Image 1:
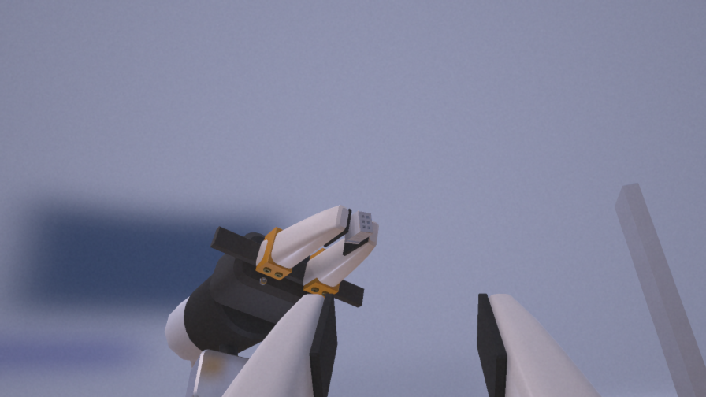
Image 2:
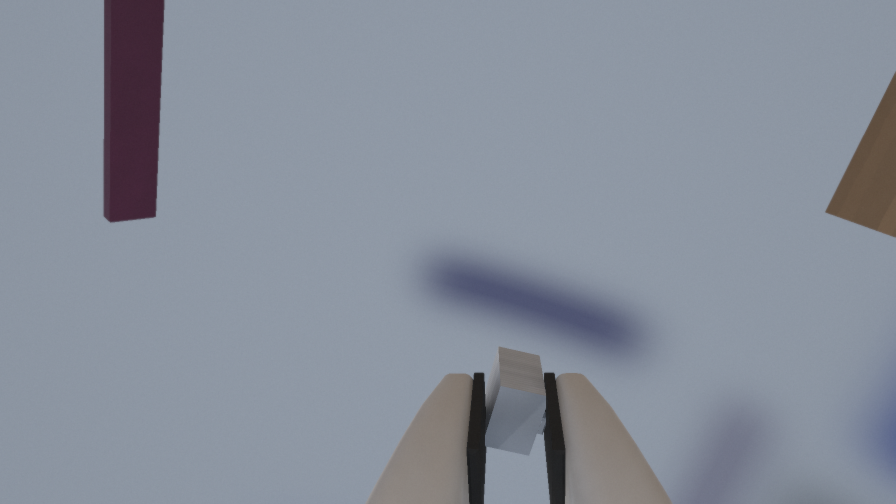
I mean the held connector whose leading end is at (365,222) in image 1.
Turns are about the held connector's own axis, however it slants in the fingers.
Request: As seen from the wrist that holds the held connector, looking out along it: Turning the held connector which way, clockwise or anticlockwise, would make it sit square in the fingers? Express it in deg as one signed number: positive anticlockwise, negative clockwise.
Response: 16
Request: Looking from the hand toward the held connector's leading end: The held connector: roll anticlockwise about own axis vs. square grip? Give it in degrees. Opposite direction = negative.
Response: -16
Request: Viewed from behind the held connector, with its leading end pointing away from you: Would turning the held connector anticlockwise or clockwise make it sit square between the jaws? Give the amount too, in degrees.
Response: 16° anticlockwise
